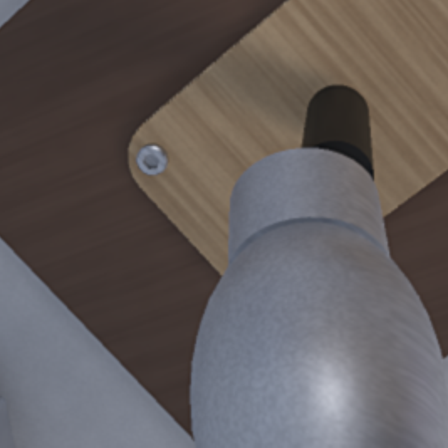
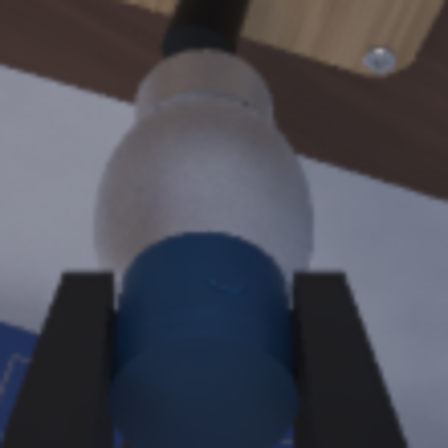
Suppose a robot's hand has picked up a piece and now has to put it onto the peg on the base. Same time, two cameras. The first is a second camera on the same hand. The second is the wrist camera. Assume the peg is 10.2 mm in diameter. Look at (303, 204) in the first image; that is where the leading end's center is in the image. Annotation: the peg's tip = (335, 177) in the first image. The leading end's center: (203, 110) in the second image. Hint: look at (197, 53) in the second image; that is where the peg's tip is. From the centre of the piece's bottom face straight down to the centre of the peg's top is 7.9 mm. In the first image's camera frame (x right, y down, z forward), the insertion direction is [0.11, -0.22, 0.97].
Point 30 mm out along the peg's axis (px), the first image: (330, 294)
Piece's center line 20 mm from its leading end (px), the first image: (314, 340)
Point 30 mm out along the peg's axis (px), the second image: (141, 222)
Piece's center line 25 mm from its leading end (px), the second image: (203, 219)
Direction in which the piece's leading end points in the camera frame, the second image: [0.00, -0.57, 0.82]
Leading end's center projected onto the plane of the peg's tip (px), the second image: (215, 70)
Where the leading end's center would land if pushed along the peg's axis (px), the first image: (307, 179)

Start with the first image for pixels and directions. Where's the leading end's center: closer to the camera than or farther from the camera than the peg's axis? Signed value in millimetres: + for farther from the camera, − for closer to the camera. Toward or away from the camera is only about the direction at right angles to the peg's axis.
1

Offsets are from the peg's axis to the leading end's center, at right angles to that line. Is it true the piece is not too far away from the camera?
No

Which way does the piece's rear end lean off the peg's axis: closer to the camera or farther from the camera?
Farther

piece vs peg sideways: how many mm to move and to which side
4 mm, right

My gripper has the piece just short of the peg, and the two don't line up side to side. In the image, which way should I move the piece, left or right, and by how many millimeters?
Right, 4 mm

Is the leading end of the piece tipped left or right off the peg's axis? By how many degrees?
7 deg left

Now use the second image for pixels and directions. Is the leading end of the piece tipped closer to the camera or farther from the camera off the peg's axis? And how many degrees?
19 deg farther
